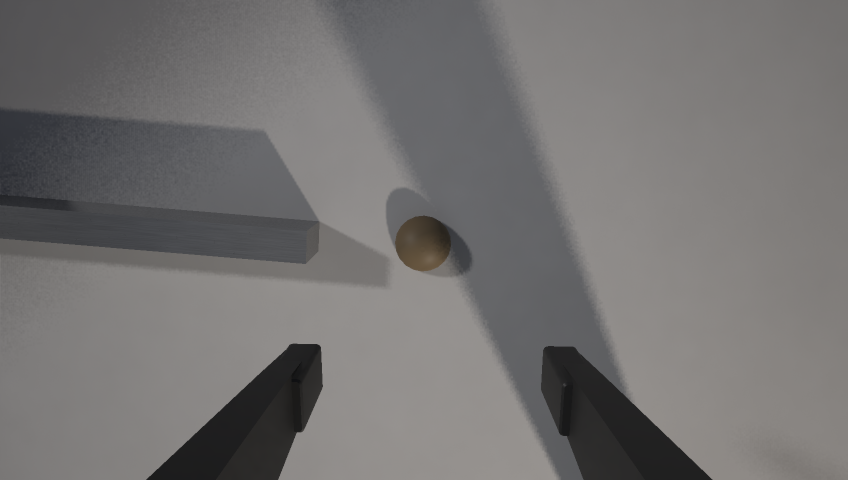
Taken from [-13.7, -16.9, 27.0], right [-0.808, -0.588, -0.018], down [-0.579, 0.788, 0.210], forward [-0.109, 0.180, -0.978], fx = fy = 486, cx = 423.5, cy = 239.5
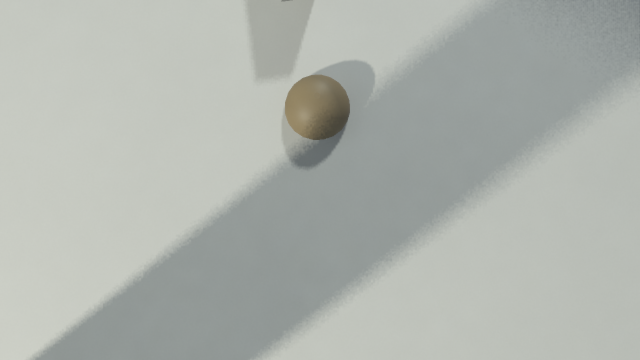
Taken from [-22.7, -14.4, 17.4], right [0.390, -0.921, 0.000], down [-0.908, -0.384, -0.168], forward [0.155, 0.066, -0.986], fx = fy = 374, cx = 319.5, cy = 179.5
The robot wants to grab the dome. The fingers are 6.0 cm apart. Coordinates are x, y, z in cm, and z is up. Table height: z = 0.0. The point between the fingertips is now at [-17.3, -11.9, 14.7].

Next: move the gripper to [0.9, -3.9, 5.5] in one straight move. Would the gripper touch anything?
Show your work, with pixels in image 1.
Path of the gripper's tip: [431, 368] to [0, 180]
Height above the table: 14.7 cm to 5.5 cm
Nothing is in the way.
Answer: No.

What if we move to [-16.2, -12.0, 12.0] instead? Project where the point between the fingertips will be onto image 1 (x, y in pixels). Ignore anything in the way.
[406, 305]

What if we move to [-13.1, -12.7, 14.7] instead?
[320, 253]
